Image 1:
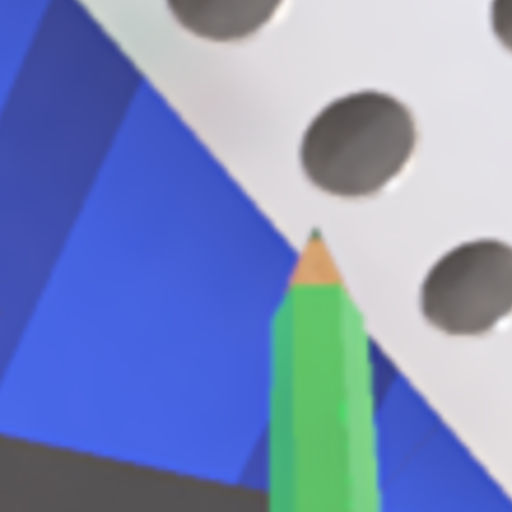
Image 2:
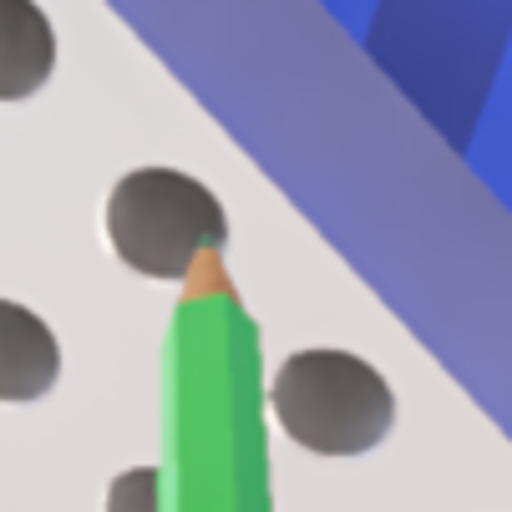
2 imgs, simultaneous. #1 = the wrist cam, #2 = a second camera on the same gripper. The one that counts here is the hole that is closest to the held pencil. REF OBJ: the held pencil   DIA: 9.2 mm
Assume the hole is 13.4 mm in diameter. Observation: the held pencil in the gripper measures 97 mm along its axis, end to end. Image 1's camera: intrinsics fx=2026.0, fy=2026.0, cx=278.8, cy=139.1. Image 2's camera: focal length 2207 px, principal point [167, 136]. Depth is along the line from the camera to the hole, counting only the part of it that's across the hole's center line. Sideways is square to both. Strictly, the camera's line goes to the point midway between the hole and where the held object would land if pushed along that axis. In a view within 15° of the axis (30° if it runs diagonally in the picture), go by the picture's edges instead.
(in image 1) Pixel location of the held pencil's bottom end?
[315, 230]
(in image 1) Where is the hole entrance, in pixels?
[360, 147]
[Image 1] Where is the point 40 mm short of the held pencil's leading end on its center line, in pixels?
[322, 446]
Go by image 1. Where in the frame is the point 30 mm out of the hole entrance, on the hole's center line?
[452, 292]
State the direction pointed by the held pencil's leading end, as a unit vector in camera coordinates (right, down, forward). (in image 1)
[0.00, -0.44, 0.90]
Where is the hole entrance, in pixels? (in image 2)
[163, 228]
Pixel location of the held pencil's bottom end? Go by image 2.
[207, 237]
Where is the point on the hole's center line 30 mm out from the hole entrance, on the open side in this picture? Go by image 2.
[73, 376]
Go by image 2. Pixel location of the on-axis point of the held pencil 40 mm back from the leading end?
[214, 474]
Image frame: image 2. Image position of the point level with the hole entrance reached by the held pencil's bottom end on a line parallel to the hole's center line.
[231, 194]
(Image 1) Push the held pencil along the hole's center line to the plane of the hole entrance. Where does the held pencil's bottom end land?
[290, 185]
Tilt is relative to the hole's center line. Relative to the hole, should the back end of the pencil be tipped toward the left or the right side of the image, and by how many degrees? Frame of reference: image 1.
Toward the right side, 12.3 degrees
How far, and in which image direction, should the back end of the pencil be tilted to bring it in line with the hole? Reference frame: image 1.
12.3° to the right
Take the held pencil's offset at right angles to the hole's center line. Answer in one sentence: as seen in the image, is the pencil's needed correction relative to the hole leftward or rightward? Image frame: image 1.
Its needed correction is rightward.
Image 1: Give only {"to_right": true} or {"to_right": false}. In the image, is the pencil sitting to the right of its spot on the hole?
{"to_right": false}
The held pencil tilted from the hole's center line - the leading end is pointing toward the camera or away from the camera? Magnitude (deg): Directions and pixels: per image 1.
away, 9.9°
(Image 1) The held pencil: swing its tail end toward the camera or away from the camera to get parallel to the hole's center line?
away
